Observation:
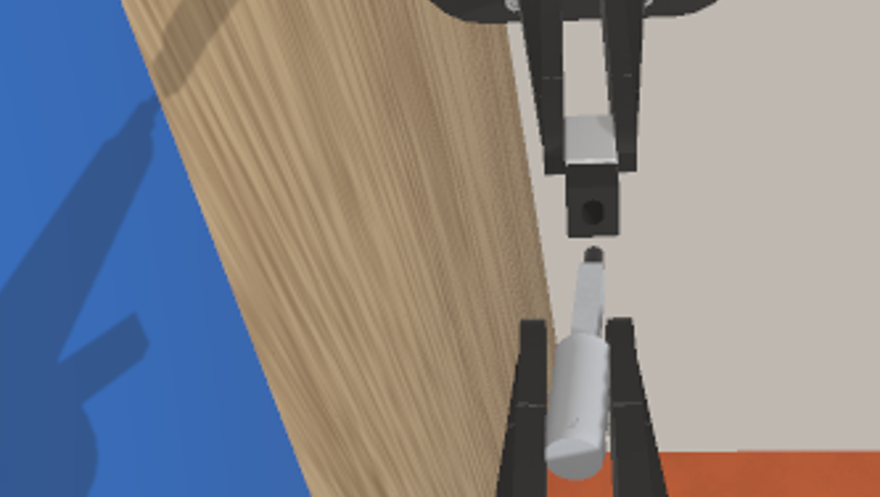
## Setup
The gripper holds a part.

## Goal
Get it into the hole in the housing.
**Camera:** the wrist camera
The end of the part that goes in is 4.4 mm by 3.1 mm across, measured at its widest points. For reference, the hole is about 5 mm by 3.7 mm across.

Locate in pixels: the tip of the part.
(594, 256)
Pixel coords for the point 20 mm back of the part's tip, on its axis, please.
(585, 343)
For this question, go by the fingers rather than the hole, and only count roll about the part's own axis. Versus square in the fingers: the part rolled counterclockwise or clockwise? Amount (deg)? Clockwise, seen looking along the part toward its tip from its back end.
Hard to tell from this view: somewhere between 6.0° clockwise and 23.0° counterclockwise. I'd look again from closer, or from another side.
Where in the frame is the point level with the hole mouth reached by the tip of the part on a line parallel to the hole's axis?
(592, 213)
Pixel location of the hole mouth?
(593, 212)
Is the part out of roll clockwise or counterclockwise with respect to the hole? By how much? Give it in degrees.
Can't tell exactly from this view: somewhere between 8.0° clockwise and 20.0° counterclockwise. A closer look or another angle would help.
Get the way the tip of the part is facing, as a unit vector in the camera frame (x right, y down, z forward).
[0.08, -0.71, 0.70]
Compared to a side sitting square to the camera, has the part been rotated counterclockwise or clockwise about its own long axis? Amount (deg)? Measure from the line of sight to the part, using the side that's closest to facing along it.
Unclear from this view: somewhere between 10.0° clockwise and 18.0° counterclockwise. A closer look or another angle would help.
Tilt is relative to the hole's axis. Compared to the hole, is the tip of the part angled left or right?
Right.
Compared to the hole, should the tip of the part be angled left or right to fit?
Left.
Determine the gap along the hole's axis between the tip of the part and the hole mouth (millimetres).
11.8
